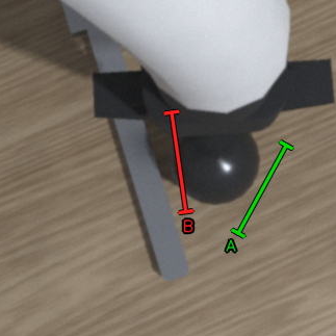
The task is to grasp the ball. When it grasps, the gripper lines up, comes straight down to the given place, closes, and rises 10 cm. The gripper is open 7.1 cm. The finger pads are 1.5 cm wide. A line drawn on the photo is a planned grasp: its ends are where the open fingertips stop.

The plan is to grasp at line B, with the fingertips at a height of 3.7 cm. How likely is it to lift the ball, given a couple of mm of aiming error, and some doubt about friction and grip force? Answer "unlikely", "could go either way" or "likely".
unlikely
